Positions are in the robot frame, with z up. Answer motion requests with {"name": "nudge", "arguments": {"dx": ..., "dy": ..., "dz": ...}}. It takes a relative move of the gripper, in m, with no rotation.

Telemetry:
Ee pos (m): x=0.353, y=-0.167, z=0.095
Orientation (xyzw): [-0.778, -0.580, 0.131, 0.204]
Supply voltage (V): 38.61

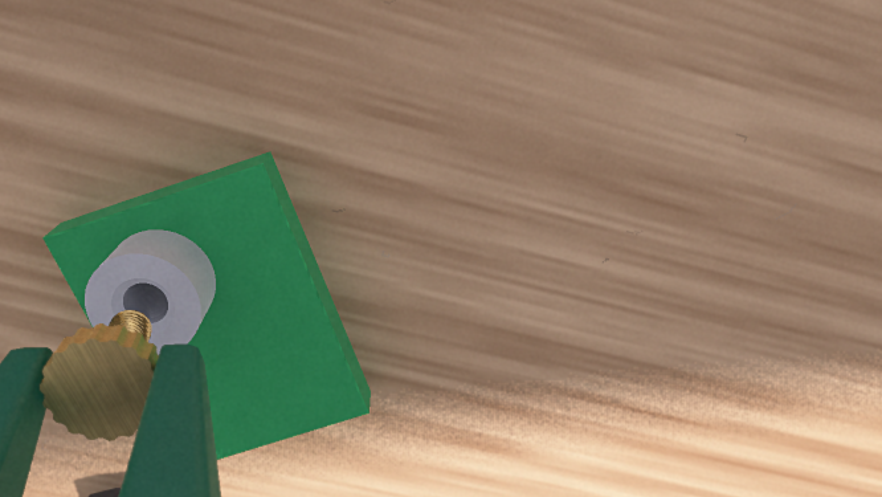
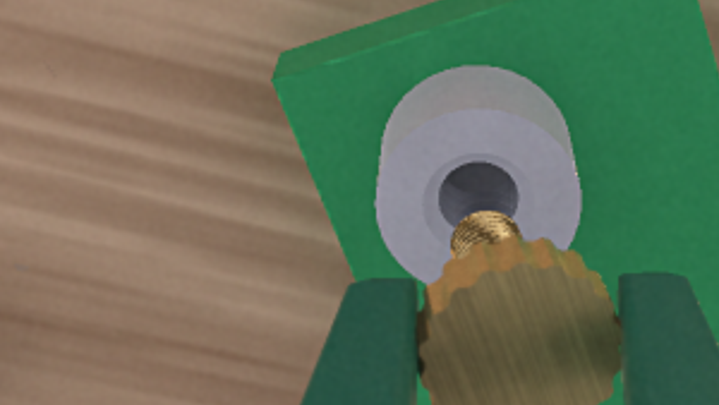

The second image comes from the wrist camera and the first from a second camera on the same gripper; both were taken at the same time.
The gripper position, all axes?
x=0.353, y=-0.167, z=0.095

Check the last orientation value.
[-0.778, -0.580, 0.131, 0.204]
